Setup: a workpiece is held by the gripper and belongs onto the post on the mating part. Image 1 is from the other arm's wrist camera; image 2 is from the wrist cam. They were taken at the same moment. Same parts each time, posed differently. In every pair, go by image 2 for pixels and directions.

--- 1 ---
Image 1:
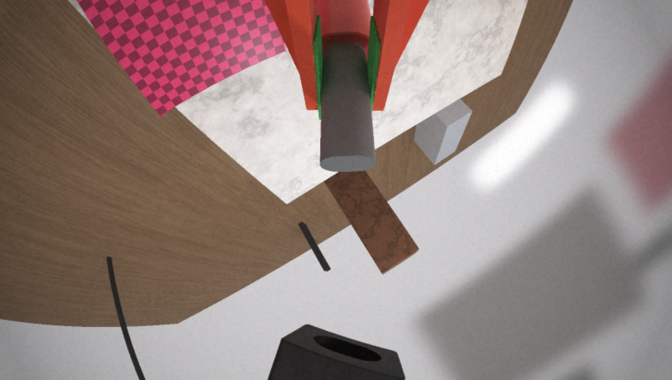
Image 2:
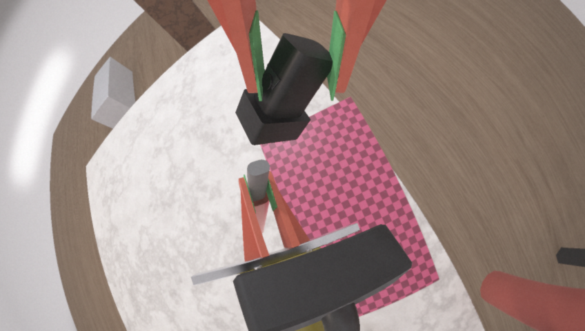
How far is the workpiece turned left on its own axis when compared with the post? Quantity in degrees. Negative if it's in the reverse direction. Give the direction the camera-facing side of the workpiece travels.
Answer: -3
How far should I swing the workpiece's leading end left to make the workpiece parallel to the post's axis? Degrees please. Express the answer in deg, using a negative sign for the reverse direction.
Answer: -16
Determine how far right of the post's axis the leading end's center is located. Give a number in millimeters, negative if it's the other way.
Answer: 2.2
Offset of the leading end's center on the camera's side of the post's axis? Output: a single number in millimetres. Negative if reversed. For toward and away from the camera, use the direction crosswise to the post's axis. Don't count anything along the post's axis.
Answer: 4.1
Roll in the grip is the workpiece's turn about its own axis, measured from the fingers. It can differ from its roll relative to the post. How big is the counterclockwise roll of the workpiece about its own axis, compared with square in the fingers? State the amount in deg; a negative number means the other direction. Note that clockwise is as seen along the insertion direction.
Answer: 31
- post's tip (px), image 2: (258, 167)
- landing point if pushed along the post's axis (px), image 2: (261, 173)
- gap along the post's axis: 43.3 mm

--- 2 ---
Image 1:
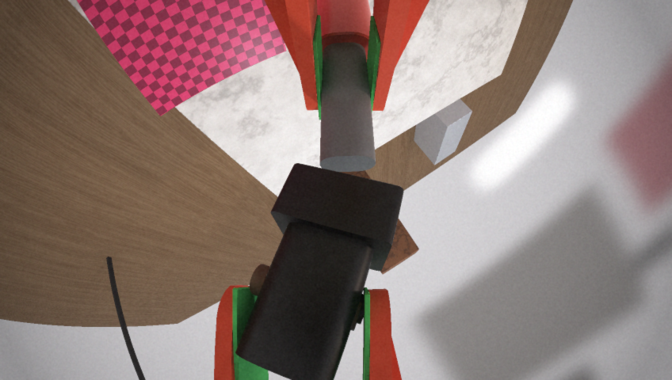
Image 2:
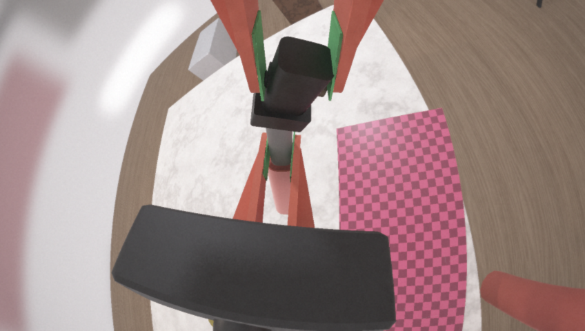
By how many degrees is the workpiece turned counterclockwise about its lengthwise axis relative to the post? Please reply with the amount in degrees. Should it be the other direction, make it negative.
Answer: 0
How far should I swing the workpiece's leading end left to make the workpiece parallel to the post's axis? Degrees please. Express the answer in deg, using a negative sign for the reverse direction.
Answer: -15
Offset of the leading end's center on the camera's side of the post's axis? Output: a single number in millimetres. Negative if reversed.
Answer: 1.6
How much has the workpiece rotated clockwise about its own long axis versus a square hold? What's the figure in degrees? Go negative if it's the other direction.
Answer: 2
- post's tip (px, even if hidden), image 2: (278, 119)
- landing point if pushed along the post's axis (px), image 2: (278, 122)
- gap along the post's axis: 9.3 mm

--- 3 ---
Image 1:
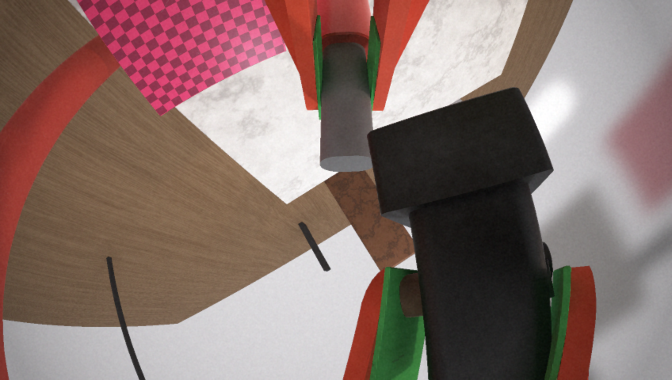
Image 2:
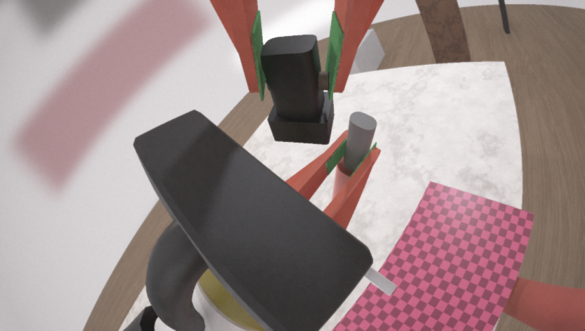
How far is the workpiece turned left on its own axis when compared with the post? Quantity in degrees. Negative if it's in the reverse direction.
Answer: -24
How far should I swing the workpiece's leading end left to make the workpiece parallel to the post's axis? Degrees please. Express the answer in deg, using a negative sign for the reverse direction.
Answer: 5
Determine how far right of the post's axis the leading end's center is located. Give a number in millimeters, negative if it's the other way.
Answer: -26.9
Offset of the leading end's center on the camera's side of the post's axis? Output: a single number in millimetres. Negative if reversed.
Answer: 12.0
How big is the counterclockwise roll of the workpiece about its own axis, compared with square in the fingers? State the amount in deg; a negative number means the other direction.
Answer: -14
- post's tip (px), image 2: (363, 120)
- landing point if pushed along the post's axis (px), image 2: (305, 134)
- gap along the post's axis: 5.1 mm
